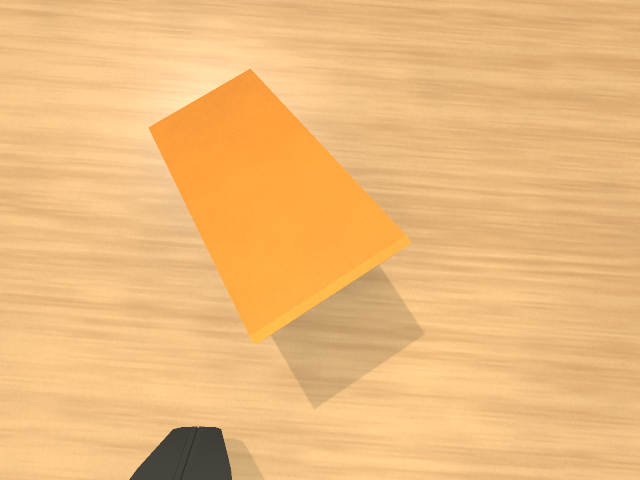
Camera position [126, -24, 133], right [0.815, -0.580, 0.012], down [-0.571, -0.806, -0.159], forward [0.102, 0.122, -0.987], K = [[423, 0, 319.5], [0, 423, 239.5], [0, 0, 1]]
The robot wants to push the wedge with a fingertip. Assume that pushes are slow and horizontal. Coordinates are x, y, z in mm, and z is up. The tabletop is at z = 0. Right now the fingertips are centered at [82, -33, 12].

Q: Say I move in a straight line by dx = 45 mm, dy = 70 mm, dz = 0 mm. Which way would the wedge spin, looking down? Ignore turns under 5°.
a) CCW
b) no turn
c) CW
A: c
